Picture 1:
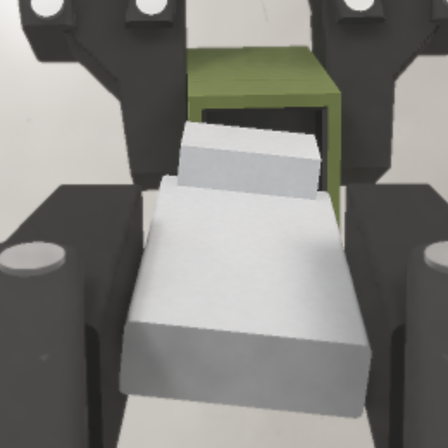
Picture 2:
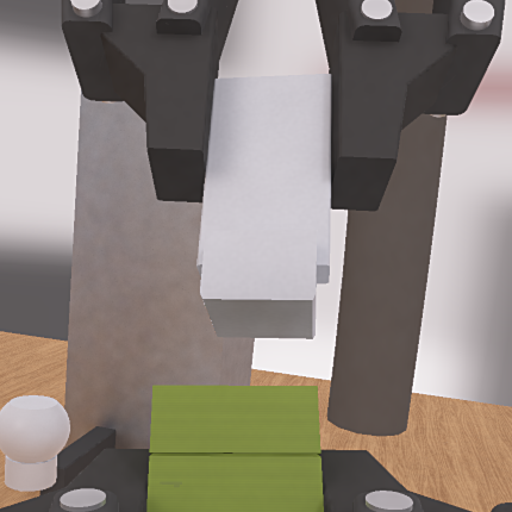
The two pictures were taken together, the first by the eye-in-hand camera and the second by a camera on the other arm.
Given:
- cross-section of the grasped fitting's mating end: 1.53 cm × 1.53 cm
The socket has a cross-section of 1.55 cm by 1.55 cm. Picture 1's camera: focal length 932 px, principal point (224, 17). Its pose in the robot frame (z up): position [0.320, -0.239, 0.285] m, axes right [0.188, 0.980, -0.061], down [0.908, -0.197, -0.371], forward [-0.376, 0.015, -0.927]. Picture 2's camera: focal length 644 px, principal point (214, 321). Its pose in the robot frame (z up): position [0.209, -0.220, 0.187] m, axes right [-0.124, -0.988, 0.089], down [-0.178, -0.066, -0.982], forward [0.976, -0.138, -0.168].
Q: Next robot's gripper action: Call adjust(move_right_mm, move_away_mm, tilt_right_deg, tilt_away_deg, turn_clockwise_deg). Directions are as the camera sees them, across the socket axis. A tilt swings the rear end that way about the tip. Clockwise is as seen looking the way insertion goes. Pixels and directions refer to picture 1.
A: adjust(3.3, 2.5, 4, 1, -6)

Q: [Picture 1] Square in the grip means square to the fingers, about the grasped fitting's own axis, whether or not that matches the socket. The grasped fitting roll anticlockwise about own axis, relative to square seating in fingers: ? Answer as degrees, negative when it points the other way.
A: -6.5
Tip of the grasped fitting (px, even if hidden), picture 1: (243, 187)
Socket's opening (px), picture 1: (265, 168)
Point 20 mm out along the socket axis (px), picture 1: (281, 225)
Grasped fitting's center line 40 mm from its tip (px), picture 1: (244, 362)
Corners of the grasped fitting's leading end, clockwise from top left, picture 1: (189, 123), (310, 135), (296, 250), (177, 238)
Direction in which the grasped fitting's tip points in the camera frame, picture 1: [0.02, -0.16, 0.99]
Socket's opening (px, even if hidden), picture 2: (234, 405)
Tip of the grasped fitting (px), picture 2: (261, 320)
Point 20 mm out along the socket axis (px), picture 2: (234, 274)
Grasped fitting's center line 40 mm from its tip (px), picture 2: (272, 94)
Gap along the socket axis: 12.0 mm
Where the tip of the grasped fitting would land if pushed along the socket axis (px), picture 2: (262, 402)
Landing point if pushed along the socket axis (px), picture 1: (237, 157)

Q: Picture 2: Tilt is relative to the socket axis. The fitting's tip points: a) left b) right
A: a

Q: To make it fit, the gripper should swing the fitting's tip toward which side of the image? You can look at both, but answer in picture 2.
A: Right

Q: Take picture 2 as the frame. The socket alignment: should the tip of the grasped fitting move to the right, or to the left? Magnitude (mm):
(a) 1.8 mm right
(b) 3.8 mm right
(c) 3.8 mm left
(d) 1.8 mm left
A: c
